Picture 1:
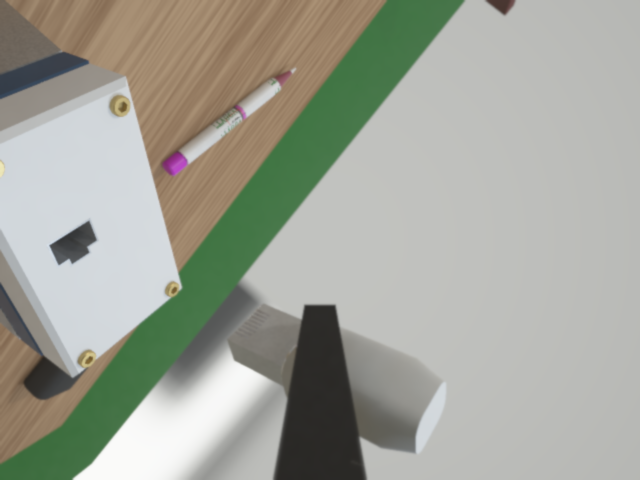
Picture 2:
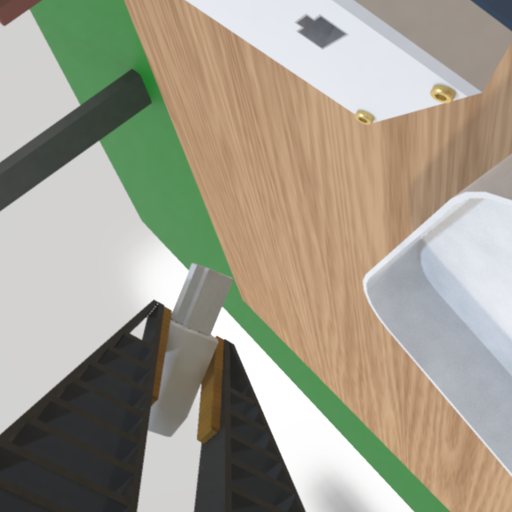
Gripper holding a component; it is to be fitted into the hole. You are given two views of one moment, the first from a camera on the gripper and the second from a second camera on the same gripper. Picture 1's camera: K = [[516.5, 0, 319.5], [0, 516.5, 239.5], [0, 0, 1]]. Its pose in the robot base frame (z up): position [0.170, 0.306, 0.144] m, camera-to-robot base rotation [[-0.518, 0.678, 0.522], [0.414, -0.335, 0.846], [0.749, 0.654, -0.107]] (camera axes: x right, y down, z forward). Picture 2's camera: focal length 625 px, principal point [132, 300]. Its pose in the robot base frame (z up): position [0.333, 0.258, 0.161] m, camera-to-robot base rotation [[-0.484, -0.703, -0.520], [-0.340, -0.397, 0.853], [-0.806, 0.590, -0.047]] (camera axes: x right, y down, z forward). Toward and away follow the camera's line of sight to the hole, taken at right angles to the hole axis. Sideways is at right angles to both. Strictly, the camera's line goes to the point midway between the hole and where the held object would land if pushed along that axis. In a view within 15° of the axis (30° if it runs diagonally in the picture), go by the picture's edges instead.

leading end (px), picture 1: [248, 331]
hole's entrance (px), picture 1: [74, 242]
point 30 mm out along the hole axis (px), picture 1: [149, 288]
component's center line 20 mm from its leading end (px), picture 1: [326, 368]
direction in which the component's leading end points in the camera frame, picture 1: [-0.82, -0.26, 0.51]
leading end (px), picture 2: [214, 271]
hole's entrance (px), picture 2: [321, 32]
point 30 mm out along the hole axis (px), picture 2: [259, 142]
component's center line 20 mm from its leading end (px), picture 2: [184, 346]
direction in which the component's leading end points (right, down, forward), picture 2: [0.37, -0.93, -0.07]
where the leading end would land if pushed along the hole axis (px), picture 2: [341, 46]
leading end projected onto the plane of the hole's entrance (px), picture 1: [66, 225]
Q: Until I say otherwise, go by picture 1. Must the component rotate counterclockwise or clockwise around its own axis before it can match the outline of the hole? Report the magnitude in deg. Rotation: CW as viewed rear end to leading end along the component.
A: 0°
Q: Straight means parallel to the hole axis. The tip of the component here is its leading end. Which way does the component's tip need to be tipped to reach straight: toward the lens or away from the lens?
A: Toward the lens, by 7°.
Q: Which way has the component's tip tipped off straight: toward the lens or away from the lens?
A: Away from the lens, by 7°.
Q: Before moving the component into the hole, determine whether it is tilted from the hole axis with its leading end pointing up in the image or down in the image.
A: down
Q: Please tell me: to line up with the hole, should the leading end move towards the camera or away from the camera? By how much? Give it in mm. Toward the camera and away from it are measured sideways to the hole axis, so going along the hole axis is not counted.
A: 5.4 mm away
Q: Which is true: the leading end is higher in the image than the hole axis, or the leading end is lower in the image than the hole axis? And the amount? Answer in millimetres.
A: 2.9 mm higher
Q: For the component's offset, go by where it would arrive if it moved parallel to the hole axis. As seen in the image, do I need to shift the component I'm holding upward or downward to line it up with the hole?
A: downward
